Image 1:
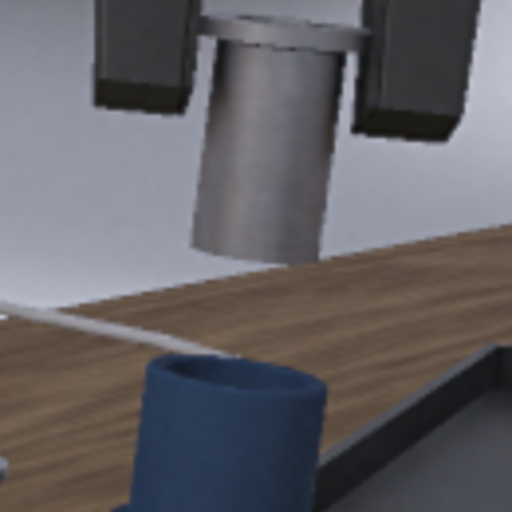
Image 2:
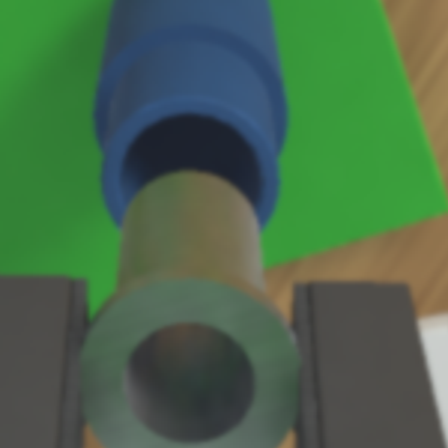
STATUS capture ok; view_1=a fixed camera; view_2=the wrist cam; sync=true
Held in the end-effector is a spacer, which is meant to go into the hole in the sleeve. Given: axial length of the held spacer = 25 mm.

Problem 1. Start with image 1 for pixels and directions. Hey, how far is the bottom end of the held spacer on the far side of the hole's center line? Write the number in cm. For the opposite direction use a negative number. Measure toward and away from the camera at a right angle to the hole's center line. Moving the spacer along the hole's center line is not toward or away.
-0.05

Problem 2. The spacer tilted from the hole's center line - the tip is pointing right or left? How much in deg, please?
0.0°

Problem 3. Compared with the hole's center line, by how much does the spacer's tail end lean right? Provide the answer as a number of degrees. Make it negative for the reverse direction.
0.0
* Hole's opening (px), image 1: (237, 372)
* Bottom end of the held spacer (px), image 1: (253, 252)
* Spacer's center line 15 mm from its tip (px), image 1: (272, 112)
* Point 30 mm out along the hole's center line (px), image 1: (274, 95)
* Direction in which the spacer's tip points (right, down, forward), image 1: [-0.09, 0.98, 0.17]
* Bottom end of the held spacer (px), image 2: (189, 236)
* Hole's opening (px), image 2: (190, 182)
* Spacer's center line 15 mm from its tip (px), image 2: (189, 319)
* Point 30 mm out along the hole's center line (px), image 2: (189, 336)
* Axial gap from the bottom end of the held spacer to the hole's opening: 1.32 cm
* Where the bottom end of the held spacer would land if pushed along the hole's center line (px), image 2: (190, 177)
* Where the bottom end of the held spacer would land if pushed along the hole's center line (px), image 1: (237, 373)
